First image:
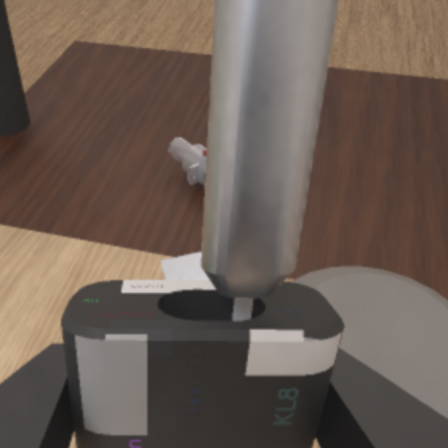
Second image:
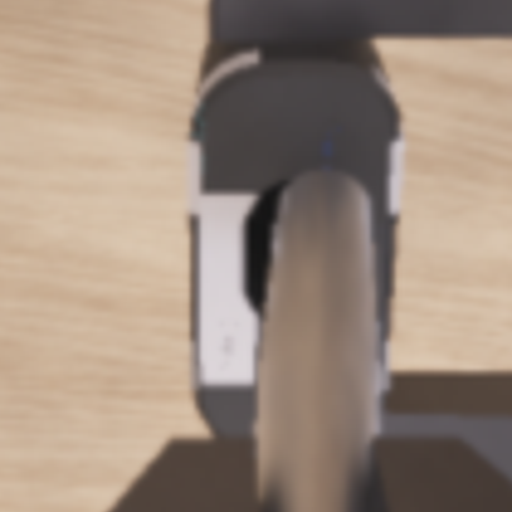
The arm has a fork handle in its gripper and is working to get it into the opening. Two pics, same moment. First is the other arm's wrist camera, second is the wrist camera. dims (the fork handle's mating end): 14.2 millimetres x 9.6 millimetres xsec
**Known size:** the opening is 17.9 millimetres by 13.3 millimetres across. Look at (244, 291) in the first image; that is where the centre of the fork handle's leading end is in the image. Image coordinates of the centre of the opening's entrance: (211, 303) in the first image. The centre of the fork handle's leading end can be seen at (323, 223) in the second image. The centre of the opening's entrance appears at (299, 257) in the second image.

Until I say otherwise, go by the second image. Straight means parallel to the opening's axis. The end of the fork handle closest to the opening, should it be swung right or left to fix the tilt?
It should be swung left.
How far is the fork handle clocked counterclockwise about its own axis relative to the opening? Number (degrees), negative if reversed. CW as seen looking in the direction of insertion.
0
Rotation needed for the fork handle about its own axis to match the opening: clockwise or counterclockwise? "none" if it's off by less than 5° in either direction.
none
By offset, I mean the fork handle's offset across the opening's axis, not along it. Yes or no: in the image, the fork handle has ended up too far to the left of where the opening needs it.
No
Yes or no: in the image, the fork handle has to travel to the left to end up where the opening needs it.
Yes
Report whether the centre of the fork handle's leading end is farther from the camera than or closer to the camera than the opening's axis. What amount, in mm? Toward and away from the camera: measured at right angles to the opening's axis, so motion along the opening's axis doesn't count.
closer, 5 mm
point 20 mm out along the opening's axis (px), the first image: (221, 172)
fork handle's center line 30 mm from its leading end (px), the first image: (269, 58)
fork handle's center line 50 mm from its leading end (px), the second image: (316, 431)
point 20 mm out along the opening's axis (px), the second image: (304, 325)
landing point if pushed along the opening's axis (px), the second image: (322, 215)
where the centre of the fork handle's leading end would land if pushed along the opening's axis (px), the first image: (242, 309)
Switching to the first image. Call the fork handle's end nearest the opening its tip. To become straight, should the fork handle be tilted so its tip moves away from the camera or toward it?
It should be tilted so its tip moves away from the camera.
